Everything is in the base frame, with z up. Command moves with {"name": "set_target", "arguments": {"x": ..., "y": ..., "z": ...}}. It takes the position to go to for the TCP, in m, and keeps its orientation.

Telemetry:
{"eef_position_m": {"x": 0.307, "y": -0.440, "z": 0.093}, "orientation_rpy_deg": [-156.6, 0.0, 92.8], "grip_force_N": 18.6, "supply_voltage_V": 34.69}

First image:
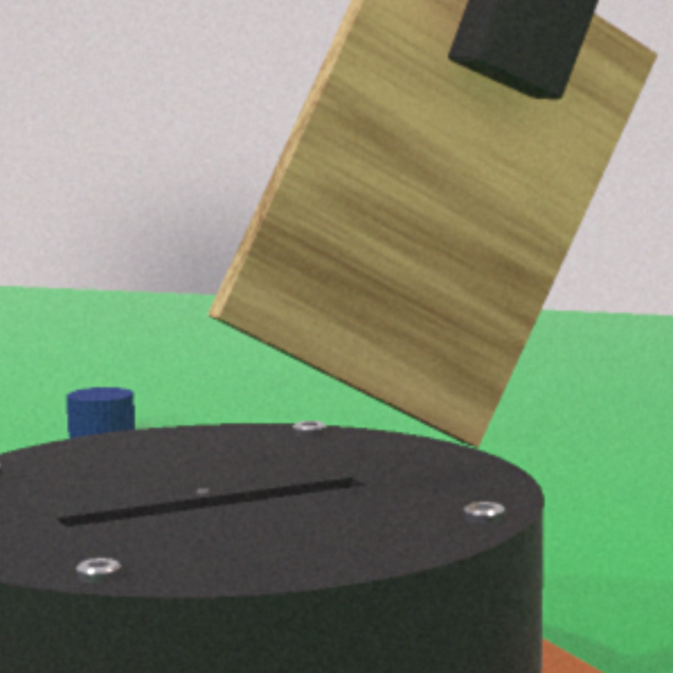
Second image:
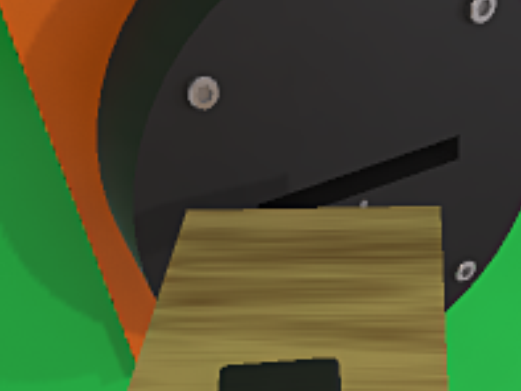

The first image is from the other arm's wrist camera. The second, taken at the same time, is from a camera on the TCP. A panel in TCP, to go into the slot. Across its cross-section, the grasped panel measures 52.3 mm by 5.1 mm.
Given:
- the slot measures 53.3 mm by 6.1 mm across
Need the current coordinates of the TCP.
{"x": 0.307, "y": -0.440, "z": 0.093}

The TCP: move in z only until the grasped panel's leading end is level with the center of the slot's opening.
{"name": "set_target", "arguments": {"x": 0.307, "y": -0.440, "z": 0.074}}

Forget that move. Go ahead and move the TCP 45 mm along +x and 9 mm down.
{"name": "set_target", "arguments": {"x": 0.352, "y": -0.440, "z": 0.084}}

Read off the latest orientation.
[-156.6, 0.0, 92.8]
